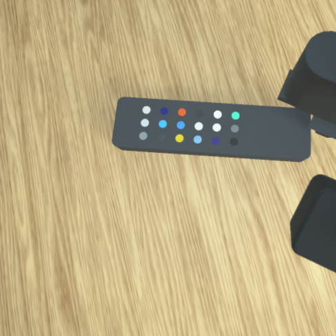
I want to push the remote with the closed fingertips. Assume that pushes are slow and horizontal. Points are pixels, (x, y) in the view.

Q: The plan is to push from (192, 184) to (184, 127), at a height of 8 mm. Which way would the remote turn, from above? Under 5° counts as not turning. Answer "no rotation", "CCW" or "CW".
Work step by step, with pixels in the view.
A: In the view, it goes mostly up.
The center of mass is at (212, 129).
The push's line passes left of the center of mass.
Pushing up, left of the center of mass, turns it clockwise.
Answer: CW
